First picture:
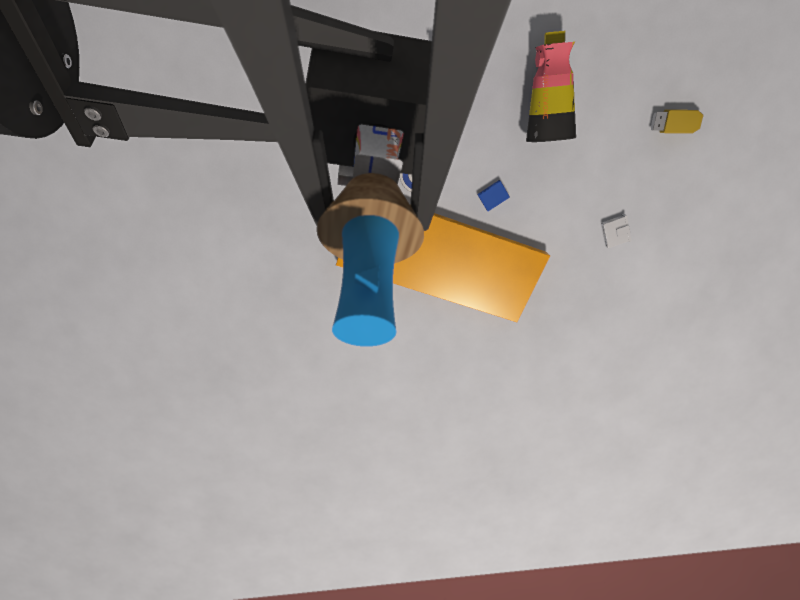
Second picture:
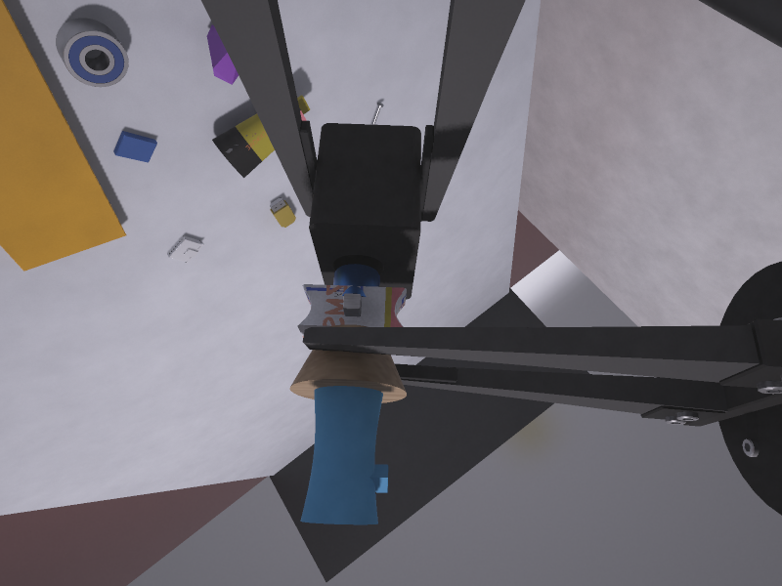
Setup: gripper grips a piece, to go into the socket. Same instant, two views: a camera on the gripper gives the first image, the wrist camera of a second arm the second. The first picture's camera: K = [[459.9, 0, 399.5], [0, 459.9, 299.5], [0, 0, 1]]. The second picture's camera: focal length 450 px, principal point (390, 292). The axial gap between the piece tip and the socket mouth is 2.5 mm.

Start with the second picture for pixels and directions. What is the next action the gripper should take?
It's lined up and straight, so push it straight in.
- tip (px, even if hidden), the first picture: (376, 148)
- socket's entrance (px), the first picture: (376, 143)
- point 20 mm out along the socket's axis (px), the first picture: (374, 185)
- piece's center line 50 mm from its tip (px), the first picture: (368, 267)
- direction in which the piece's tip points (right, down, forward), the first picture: [0.02, -0.87, 0.50]
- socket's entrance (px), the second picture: (358, 267)
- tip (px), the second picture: (357, 274)
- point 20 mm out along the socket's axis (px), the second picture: (354, 325)
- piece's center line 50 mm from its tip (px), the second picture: (345, 435)
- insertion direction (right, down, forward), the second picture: [0.03, -0.91, 0.41]
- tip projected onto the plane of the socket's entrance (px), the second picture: (357, 267)
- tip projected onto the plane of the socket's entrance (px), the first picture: (376, 143)
